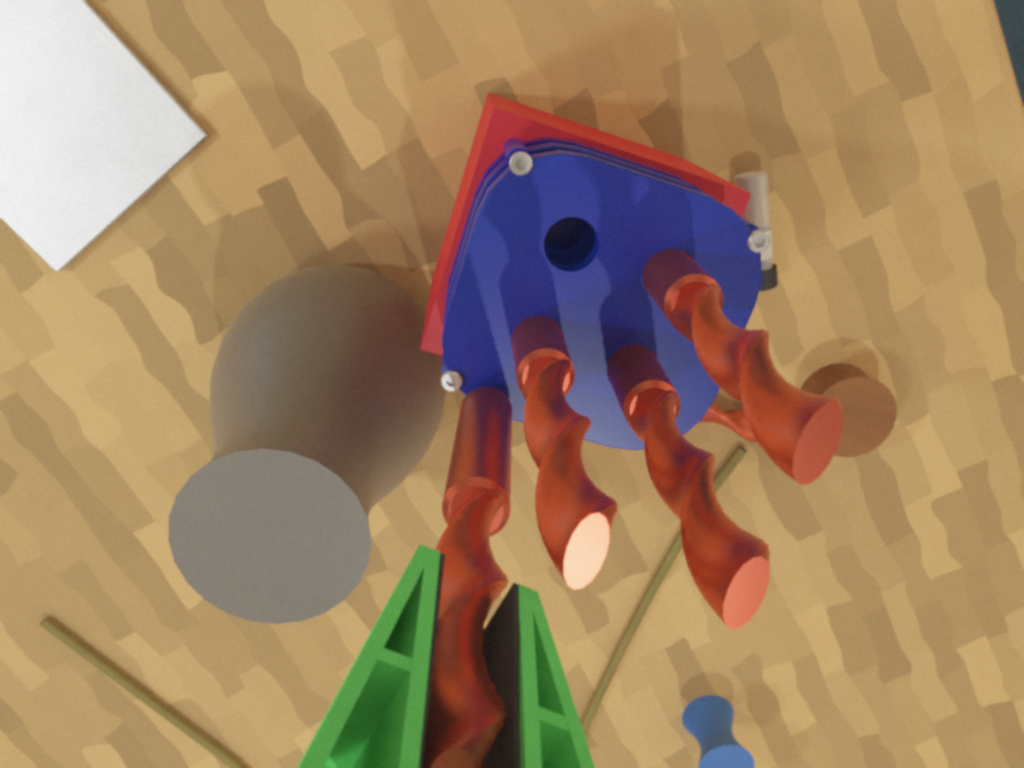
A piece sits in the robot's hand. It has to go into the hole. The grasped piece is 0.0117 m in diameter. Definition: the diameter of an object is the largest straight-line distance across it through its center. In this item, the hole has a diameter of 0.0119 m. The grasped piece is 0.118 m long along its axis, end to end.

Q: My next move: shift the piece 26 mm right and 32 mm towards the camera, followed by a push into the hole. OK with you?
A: No. Swing the piece's back end 2° right and 4° away from the camera, pivoting on its leading end. Then make that move, and push it straight in.
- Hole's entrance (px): [571, 244]
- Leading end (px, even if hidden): [486, 409]
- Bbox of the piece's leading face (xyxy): [465, 389, 507, 428]
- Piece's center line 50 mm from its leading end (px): [476, 504]
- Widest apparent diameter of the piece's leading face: 41 px
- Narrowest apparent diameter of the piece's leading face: 39 px
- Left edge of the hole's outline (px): [544, 250]
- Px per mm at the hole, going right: 4.7
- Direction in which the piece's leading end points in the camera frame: [0.01, -0.30, 0.95]
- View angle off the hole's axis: 13°

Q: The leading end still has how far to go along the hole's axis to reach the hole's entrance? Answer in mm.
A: Can't tell exactly when looking along the axis: about 0 to 18 mm. A side view would settle it.
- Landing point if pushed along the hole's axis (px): [486, 405]
